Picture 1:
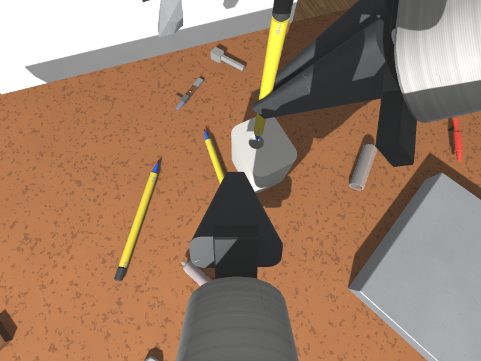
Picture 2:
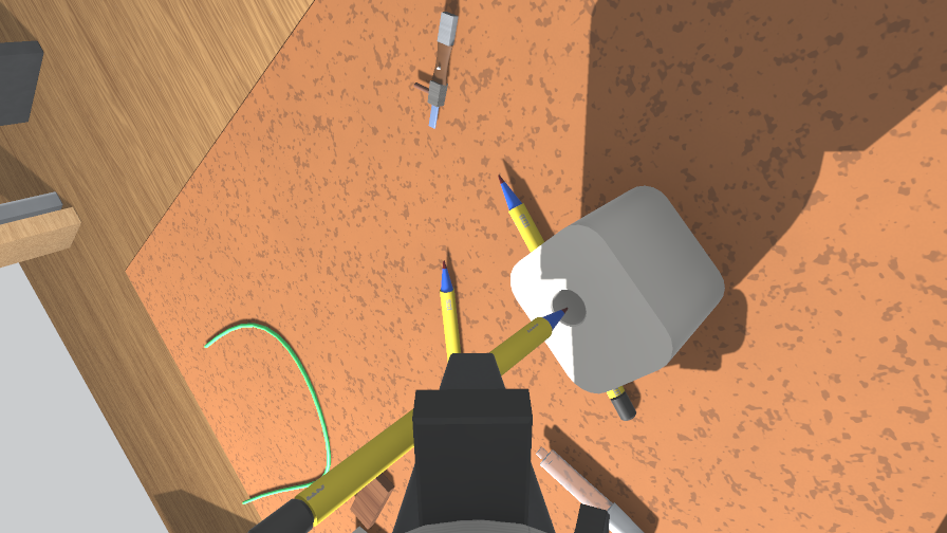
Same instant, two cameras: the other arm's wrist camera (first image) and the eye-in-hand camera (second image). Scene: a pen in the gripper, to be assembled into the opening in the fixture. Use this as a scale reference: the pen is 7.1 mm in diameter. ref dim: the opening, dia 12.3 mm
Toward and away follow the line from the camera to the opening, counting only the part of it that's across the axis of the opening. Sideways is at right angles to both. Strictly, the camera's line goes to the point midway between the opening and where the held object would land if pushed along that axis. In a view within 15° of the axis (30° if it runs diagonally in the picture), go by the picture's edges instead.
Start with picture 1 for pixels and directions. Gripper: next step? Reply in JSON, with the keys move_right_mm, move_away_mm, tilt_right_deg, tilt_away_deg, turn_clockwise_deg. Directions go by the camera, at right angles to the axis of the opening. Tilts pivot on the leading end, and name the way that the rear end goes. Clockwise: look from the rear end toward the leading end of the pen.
{"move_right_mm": 0.0, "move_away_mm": 0.0, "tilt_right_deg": 0, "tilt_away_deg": 0, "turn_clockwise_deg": 0}
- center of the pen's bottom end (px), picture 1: [256, 141]
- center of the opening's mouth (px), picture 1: [256, 141]
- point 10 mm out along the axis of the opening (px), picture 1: [257, 135]
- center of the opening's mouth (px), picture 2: [567, 307]
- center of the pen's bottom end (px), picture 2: [567, 308]
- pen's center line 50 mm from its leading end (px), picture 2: [470, 383]
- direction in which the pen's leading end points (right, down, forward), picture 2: [0.61, -0.35, 0.71]
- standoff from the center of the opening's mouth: 0 mm
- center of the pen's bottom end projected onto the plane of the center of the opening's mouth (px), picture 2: [567, 307]
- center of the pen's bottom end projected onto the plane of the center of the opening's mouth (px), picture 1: [256, 141]
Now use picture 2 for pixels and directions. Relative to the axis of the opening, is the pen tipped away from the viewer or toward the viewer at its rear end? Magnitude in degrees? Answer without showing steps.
0°
